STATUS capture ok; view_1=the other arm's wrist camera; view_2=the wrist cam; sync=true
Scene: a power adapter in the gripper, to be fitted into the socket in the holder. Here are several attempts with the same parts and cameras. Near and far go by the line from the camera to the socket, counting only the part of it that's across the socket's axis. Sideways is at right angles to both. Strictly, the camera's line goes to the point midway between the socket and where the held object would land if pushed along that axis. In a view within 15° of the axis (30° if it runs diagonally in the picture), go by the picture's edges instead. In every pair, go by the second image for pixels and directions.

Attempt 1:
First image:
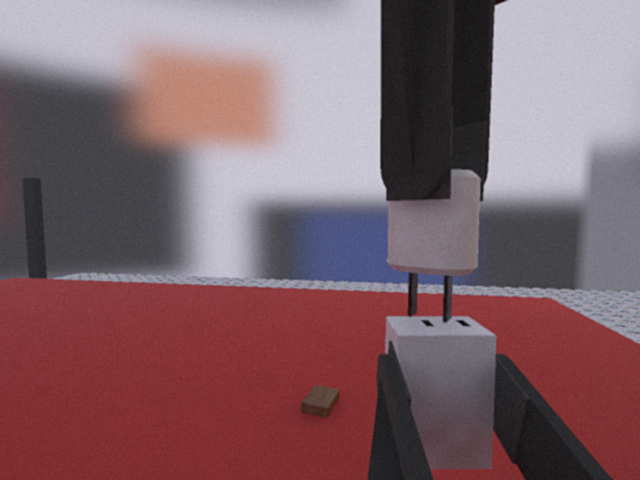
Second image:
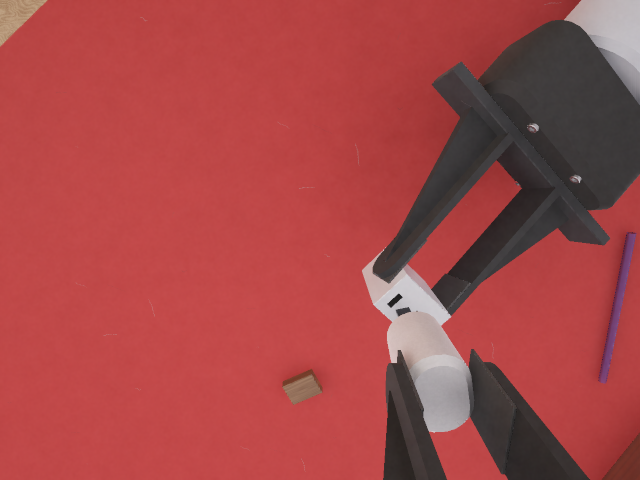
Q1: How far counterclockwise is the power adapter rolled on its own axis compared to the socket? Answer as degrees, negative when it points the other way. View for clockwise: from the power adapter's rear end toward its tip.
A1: -34
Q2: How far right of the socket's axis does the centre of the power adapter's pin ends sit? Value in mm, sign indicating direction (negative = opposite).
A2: -2
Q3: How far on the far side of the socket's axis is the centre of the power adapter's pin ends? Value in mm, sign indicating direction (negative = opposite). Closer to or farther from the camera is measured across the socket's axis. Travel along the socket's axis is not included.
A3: 5
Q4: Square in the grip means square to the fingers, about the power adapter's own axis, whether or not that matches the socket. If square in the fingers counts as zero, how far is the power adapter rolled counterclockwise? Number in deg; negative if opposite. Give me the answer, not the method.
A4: 12
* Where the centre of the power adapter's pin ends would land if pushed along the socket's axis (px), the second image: (403, 320)
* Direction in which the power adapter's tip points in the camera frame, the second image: [-0.01, -0.27, 0.96]

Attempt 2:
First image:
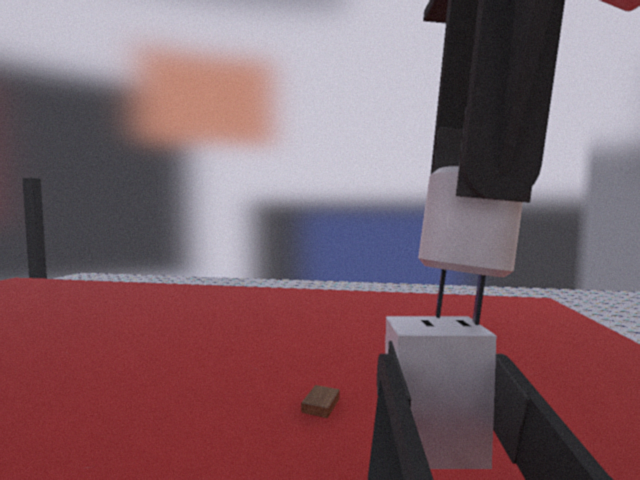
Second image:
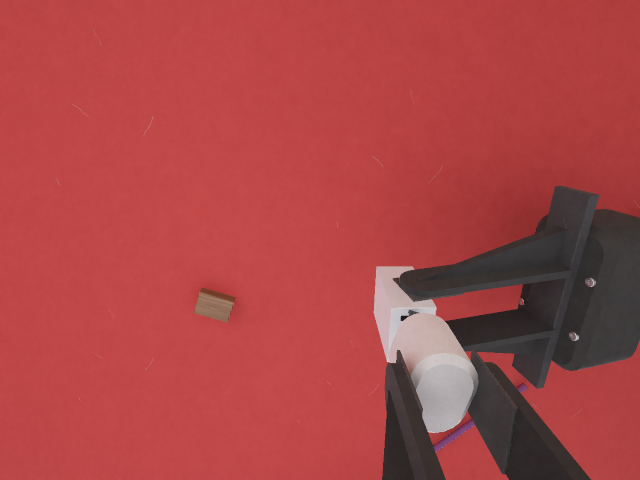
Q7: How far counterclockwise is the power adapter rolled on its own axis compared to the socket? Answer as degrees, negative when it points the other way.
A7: -16
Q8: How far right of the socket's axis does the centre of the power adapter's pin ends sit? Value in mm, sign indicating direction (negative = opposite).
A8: 2
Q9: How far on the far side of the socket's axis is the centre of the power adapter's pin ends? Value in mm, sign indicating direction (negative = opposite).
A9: -3
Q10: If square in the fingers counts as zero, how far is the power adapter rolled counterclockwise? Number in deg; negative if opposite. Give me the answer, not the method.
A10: -17
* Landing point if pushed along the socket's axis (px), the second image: (409, 322)
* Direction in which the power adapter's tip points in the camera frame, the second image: [0.05, -0.24, 0.97]

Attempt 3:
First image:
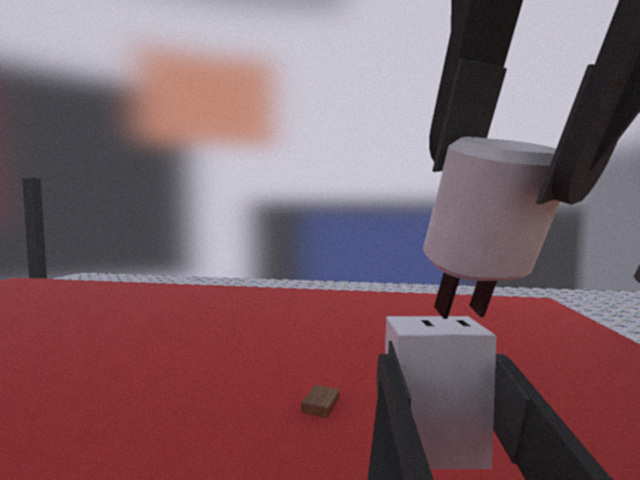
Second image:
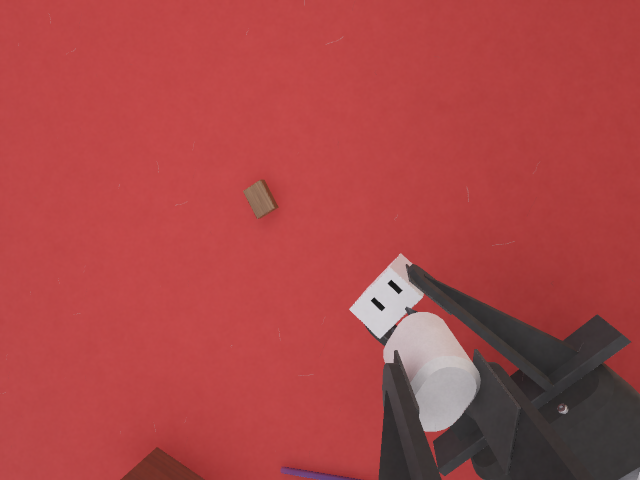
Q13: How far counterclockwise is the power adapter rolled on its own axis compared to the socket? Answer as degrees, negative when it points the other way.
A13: 12
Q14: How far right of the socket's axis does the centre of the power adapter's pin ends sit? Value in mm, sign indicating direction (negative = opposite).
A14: 12
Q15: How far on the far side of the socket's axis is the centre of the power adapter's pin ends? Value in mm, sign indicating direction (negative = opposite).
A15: 5
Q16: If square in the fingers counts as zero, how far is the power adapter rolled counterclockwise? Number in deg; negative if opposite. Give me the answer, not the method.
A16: -27
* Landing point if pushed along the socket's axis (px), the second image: (405, 315)
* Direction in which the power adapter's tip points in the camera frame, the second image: [-0.01, -0.28, 0.96]

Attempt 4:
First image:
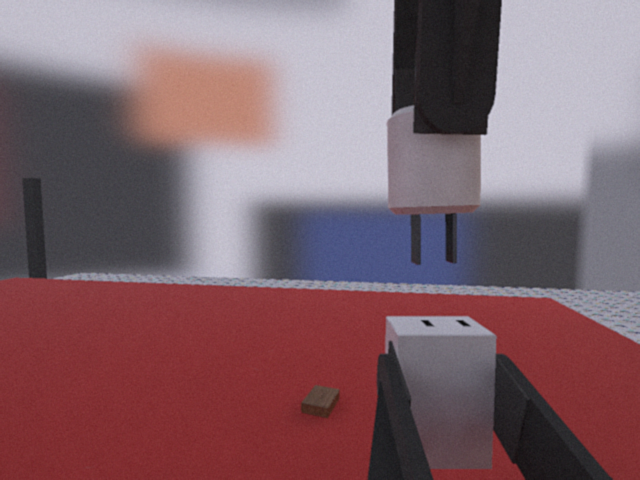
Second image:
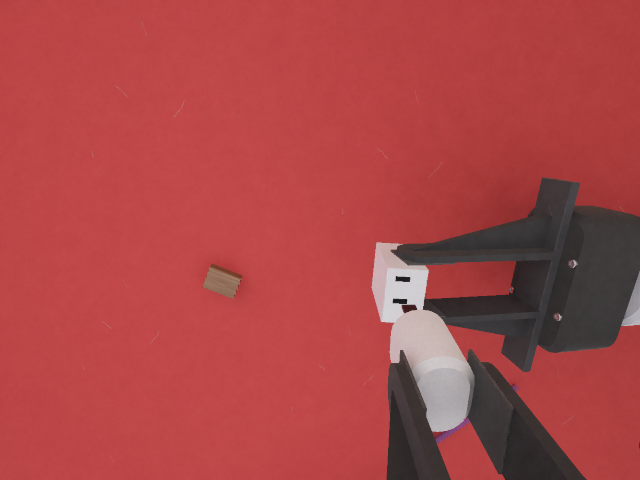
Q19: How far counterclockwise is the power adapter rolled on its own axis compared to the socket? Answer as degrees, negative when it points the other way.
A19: 3
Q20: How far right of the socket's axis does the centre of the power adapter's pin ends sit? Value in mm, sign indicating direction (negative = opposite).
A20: -3
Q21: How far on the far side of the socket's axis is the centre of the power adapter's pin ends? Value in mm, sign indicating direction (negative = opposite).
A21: 3
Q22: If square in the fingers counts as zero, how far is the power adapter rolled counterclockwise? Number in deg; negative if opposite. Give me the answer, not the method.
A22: 0
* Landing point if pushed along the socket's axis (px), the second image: (398, 297)
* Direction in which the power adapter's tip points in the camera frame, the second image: [0.02, -0.32, 0.95]

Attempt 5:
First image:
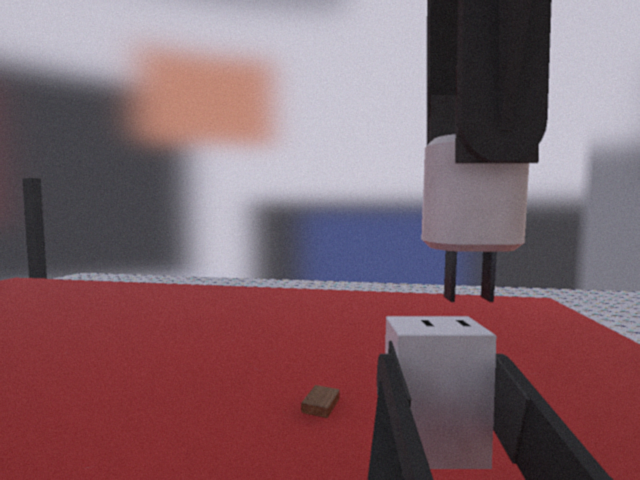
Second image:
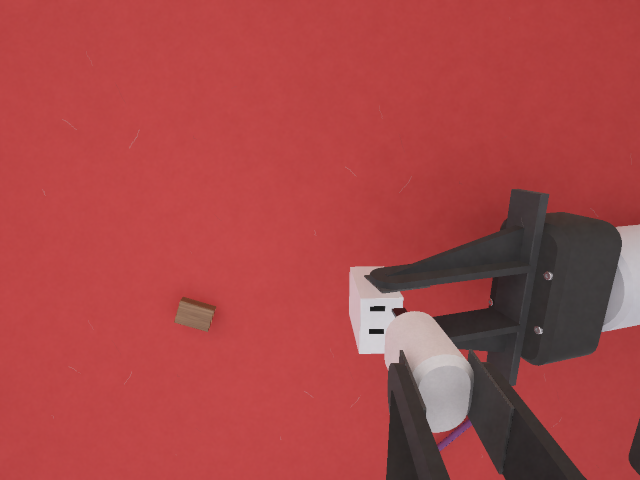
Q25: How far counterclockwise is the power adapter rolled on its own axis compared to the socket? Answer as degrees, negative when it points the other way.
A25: 1
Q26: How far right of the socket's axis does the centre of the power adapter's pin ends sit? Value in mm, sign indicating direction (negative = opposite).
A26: 9
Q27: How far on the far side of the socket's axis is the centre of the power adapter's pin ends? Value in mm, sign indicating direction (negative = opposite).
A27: -1
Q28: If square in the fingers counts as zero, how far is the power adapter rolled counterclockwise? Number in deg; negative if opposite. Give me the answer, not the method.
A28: 1
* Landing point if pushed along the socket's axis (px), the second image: (392, 311)
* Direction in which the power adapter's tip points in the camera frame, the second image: [-0.08, -0.27, 0.96]
